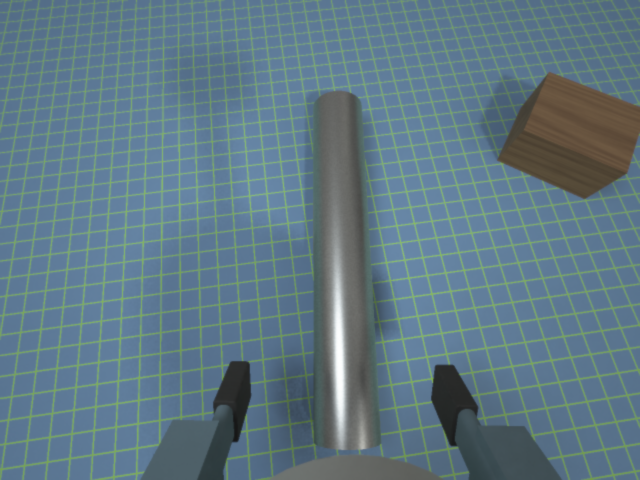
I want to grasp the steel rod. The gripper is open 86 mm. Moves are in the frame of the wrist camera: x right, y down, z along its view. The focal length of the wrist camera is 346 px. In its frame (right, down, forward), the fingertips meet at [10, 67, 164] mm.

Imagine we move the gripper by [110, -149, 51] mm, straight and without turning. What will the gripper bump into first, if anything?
Nothing

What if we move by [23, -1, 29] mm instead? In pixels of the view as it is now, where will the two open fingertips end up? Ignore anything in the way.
[301, 356] and [456, 358]

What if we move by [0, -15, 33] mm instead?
[262, 329] and [413, 331]

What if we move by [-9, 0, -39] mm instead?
[204, 423] and [443, 427]
